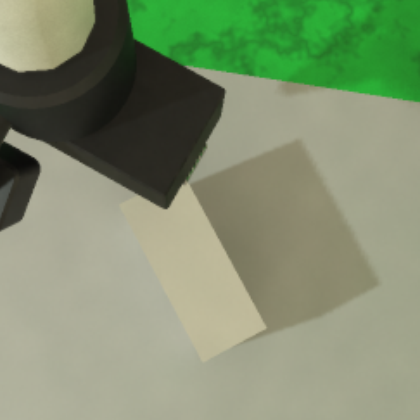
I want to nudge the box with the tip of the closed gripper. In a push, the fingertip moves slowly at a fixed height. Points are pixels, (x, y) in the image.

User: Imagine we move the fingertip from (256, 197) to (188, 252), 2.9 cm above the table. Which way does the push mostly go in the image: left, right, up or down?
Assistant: left

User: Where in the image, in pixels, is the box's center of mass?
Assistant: (191, 269)

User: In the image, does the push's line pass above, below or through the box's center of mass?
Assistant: Above it

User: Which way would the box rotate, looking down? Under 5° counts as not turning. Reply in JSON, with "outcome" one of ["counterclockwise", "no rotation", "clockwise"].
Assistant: {"outcome": "counterclockwise"}
